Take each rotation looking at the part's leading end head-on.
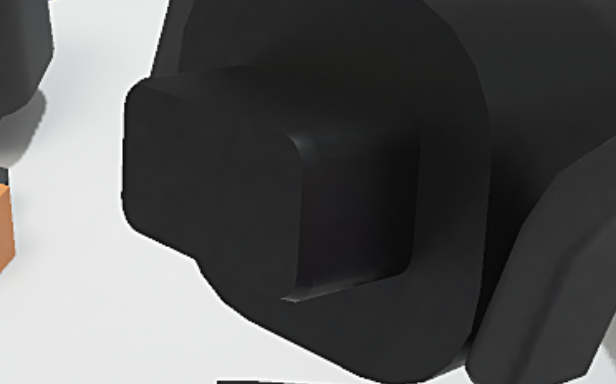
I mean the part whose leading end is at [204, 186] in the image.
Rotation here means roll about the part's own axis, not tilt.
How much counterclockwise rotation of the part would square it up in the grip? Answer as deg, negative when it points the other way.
-19
